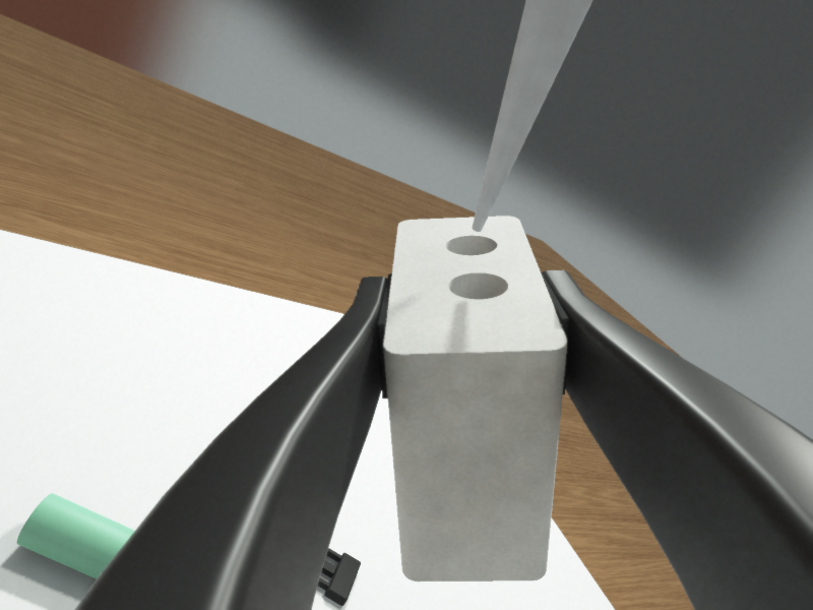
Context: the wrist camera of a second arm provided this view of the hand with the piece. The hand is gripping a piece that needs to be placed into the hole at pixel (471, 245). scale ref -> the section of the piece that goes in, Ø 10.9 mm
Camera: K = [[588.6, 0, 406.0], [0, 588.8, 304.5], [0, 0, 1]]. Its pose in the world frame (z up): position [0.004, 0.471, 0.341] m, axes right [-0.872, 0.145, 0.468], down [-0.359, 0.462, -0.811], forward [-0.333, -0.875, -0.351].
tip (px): (476, 228)
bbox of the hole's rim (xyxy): [445, 235, 497, 255]
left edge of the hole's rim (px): (445, 245)
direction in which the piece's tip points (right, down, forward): [-0.21, 0.71, 0.67]
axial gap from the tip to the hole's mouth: 7.6 mm
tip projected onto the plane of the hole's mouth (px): (476, 261)

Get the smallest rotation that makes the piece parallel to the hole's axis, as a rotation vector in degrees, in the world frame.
[14, 13, -9]

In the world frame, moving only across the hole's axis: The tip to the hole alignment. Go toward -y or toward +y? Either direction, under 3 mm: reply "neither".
-y

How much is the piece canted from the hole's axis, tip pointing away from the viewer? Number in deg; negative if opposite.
13

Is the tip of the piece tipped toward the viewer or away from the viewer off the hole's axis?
away

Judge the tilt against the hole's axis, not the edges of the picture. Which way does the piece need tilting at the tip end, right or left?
Right

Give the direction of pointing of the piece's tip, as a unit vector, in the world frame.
[-0.30, -0.28, -0.91]

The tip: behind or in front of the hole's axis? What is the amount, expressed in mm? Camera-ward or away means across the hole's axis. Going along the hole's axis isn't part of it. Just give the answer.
9.3 mm in front

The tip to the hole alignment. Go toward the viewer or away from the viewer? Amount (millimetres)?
9.3 mm away
